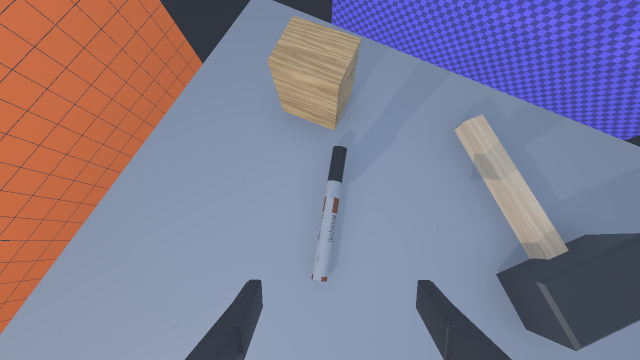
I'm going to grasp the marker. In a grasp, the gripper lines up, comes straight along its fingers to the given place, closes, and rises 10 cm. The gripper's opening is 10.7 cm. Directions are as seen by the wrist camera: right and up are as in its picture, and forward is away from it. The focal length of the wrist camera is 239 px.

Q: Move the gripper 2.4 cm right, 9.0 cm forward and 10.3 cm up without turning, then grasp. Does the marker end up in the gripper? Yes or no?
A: No

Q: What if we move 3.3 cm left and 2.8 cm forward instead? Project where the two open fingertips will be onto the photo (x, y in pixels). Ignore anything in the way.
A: (230, 277) and (361, 277)

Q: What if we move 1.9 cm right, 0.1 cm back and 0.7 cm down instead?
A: (289, 304) and (445, 304)

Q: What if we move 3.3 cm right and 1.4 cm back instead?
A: (309, 304) and (477, 304)

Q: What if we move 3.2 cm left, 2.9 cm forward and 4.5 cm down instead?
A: (232, 332) and (363, 333)
